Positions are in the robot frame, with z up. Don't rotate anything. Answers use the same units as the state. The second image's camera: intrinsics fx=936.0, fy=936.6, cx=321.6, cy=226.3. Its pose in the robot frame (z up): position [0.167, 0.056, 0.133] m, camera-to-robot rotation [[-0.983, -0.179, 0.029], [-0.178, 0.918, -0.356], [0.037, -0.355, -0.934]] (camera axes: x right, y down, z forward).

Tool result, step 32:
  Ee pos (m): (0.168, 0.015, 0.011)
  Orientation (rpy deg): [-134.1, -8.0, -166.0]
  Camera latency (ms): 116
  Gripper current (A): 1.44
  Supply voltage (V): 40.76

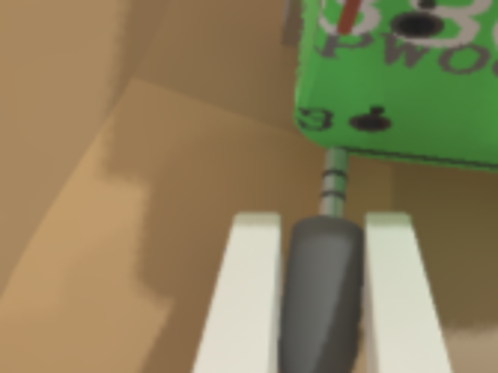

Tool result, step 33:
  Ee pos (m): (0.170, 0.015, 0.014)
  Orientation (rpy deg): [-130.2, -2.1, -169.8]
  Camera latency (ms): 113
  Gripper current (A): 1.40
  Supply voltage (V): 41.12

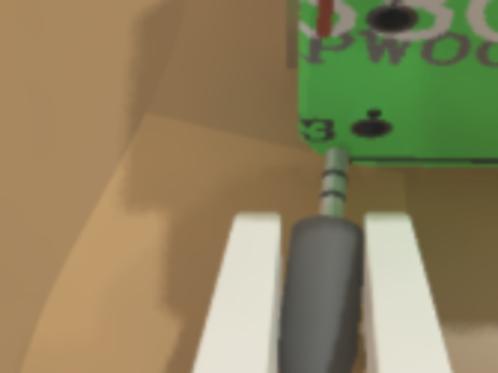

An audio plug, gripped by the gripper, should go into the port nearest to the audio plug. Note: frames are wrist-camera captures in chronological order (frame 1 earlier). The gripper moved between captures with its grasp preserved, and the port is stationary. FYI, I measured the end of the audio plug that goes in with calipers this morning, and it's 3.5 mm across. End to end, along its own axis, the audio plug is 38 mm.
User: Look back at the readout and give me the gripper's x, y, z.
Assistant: (0.170, 0.015, 0.014)

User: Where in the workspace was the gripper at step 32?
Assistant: (0.168, 0.015, 0.011)
